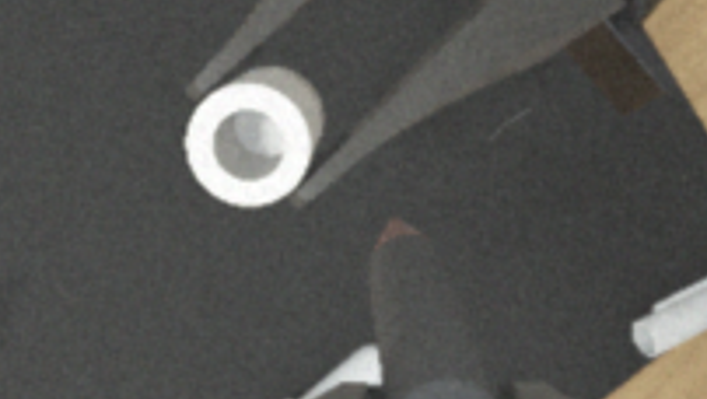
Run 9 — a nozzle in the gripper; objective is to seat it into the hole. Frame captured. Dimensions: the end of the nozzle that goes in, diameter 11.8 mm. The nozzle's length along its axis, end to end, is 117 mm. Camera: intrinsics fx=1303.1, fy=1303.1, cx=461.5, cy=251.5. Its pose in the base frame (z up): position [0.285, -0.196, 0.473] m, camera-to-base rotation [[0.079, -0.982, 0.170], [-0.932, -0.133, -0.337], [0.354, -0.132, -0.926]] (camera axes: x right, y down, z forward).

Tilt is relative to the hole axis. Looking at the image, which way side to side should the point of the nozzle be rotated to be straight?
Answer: Right

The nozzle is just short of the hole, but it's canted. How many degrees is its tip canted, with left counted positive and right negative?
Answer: +2°

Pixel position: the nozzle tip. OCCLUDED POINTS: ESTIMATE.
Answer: (395, 224)

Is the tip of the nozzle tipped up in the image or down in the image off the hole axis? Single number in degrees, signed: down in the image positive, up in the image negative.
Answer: 0

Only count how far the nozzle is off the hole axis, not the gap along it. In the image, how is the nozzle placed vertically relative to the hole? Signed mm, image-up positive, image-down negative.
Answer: -13.6 mm

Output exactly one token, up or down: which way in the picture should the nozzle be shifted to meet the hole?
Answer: up

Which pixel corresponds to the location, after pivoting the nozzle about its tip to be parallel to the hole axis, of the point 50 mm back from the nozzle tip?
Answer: (396, 285)

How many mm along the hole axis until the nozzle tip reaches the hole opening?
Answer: Can't tell exactly when looking along the axis: roughly 4 to 30 mm. A side view would settle it.

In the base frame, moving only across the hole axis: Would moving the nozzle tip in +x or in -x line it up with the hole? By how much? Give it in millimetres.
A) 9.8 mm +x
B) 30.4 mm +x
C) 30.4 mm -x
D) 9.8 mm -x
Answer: A

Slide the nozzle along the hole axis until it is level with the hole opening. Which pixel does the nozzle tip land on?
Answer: (395, 214)

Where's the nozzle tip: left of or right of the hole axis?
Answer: Right

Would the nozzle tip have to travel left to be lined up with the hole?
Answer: Yes

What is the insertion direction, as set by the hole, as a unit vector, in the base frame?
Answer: [0.36, -0.25, -0.90]

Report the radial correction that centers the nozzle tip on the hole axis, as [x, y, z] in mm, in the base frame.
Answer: [9.8, 28.9, -4.1]

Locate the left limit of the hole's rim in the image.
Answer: (211, 145)

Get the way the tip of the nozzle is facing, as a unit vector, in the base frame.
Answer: [0.36, -0.21, -0.91]

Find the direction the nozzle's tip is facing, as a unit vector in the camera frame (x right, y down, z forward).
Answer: [-0.09, -0.20, 0.97]

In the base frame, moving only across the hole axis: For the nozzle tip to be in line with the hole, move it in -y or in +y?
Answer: +y
